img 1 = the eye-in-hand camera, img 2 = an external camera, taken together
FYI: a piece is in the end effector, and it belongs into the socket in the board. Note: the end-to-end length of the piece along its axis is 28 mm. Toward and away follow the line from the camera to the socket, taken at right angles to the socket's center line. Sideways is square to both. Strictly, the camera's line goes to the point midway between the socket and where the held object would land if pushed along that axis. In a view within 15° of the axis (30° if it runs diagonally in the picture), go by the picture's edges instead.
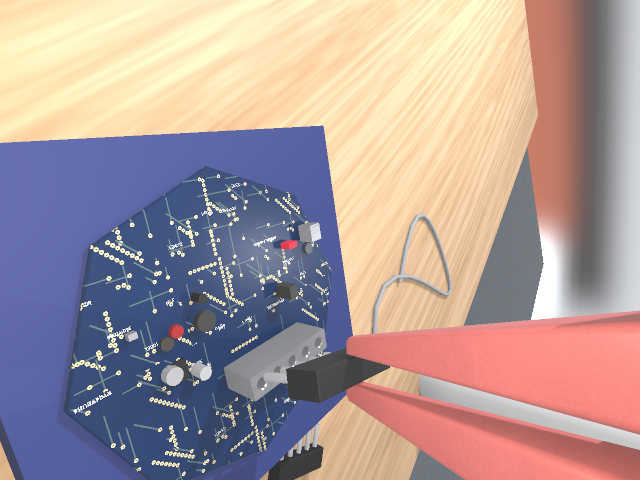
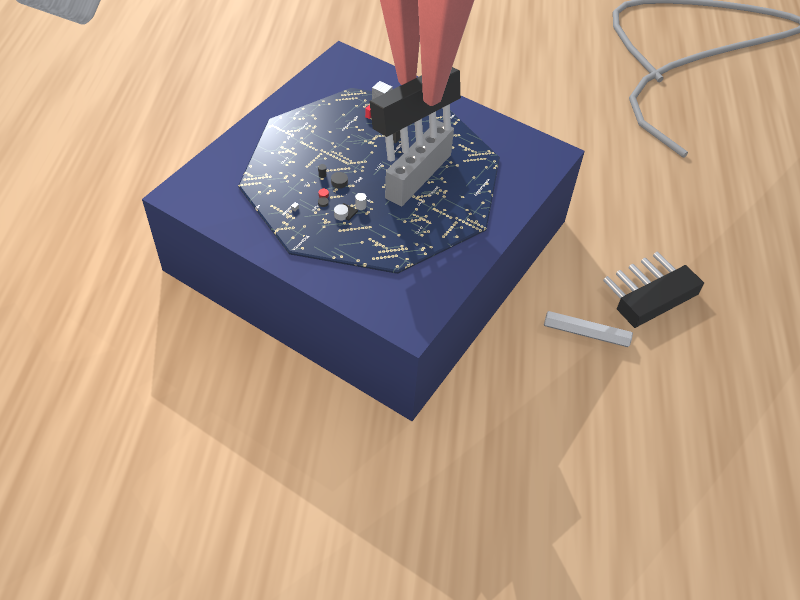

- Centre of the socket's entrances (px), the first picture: (292, 361)
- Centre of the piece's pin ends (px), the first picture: (298, 365)
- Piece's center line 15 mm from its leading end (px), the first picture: (328, 367)
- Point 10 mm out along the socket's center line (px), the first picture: (311, 368)
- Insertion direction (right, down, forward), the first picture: [-0.76, -0.03, 0.65]
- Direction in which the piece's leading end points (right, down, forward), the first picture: [-0.76, 0.17, 0.63]
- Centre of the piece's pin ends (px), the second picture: (419, 143)
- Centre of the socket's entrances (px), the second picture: (420, 149)
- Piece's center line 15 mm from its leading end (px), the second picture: (417, 113)
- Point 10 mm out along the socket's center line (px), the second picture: (422, 131)
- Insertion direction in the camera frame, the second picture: [-0.04, 0.61, 0.79]
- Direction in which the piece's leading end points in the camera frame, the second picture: [0.08, 0.73, 0.68]
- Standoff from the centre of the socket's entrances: 4 mm
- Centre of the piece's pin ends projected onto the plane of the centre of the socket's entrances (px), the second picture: (419, 150)
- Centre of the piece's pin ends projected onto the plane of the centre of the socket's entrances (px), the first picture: (290, 362)
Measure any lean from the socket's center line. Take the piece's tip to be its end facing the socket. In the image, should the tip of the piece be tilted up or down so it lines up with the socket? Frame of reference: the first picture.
up
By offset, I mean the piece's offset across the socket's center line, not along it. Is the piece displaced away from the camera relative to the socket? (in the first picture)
No
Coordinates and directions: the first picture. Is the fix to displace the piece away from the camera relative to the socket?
Yes
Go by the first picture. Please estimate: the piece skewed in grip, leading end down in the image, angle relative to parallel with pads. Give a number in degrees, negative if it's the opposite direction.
8.8
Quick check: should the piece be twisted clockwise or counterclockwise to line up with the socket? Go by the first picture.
counterclockwise
